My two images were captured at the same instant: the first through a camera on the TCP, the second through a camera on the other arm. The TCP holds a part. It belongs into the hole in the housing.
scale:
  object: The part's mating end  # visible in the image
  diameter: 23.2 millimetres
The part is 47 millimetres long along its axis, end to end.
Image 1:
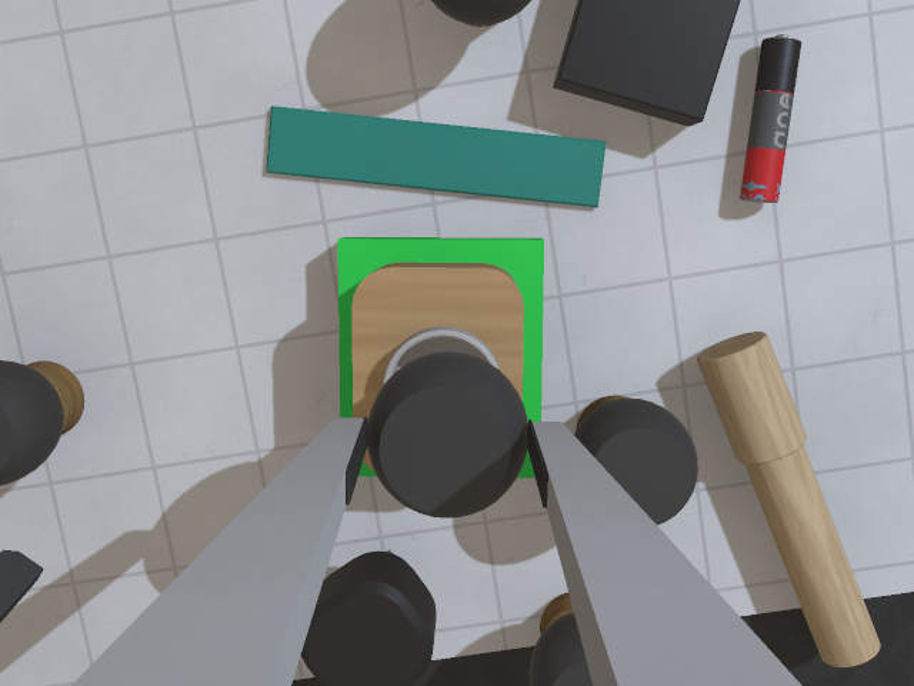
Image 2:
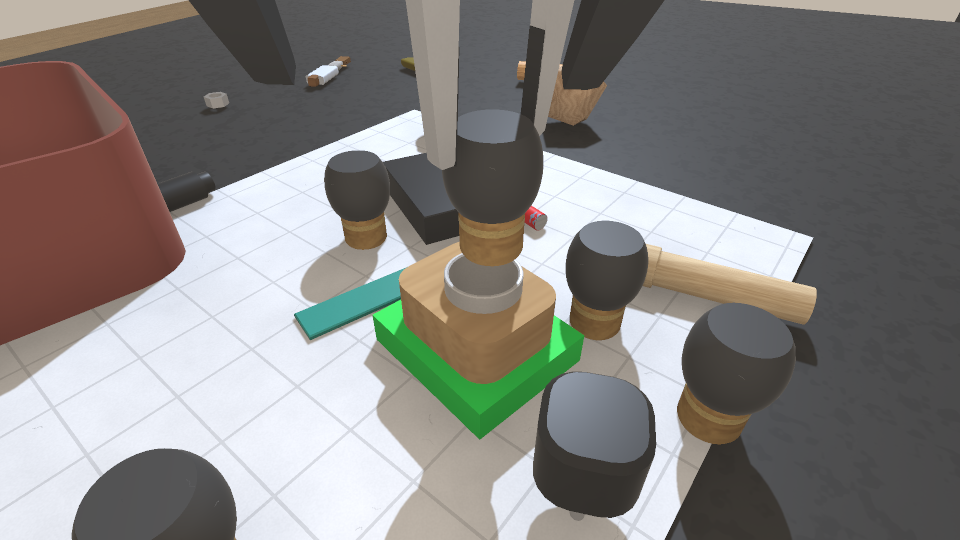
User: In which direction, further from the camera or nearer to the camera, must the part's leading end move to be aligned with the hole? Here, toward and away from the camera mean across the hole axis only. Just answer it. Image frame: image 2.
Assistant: nearer
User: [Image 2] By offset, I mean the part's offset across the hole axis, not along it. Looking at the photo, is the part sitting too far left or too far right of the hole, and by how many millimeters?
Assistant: Too far right, 2.7 mm
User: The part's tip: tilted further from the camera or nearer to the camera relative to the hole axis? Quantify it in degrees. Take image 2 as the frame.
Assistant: 1° further
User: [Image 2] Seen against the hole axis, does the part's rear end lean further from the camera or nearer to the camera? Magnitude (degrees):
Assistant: 1° nearer
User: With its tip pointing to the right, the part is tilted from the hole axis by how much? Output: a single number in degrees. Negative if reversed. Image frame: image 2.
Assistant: 0
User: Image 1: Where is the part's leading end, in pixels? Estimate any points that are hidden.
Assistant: (455, 398)
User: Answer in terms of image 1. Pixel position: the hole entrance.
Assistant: (442, 389)
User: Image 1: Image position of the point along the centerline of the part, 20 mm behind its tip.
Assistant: (451, 418)
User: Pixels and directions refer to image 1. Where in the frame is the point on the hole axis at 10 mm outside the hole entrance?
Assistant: (440, 397)
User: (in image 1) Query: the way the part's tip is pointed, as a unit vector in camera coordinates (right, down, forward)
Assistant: [0.04, -0.16, 0.99]
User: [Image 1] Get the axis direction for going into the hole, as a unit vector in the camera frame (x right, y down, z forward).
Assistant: [0.02, -0.14, 0.99]
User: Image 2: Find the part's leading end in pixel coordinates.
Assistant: (491, 247)
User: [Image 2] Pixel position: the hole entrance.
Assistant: (483, 271)
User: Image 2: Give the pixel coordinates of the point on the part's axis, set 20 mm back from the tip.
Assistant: (491, 200)
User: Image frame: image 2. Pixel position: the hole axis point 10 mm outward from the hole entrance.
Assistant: (483, 250)
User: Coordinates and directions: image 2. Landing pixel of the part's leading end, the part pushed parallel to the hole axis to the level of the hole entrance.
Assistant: (490, 268)
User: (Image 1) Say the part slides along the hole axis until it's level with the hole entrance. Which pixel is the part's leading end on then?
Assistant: (455, 390)
